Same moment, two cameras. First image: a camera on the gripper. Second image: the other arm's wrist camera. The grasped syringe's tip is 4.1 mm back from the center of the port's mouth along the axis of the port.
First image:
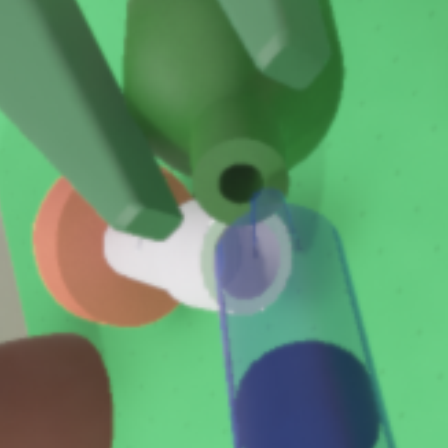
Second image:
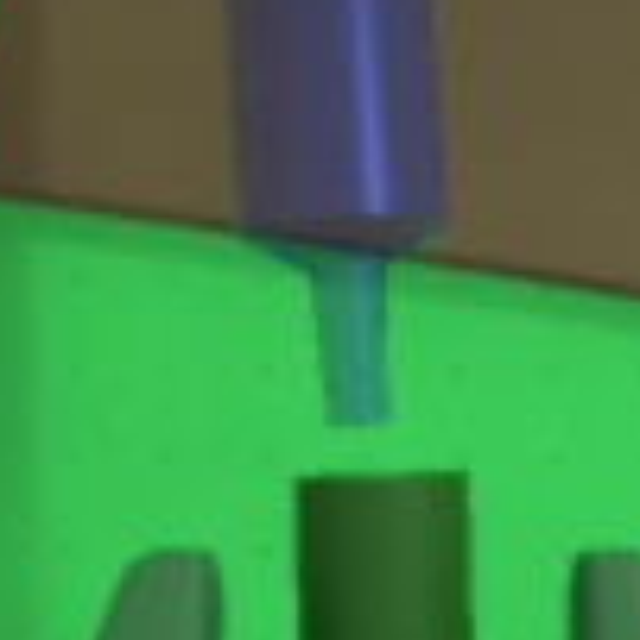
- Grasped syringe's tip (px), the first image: (268, 203)
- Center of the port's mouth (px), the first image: (240, 183)
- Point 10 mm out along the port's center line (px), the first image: (243, 222)
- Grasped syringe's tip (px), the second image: (358, 423)
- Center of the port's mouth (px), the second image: (381, 474)
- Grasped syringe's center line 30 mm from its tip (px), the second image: (331, 48)
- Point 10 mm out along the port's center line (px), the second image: (377, 342)
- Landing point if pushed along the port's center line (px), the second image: (360, 476)
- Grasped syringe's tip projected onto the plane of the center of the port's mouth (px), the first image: (266, 188)
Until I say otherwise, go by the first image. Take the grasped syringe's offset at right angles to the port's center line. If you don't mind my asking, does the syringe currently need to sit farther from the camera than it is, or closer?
closer
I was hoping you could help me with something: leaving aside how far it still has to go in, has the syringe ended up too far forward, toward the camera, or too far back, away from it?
back
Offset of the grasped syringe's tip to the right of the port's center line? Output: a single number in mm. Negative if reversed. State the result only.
3
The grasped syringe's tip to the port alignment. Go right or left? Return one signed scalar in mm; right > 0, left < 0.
-3
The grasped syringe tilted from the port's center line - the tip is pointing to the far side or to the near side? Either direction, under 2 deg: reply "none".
none
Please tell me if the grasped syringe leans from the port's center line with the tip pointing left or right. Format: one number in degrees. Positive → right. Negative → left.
-2
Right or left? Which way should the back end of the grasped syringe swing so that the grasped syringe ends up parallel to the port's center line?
Left
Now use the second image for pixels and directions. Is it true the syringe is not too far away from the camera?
No
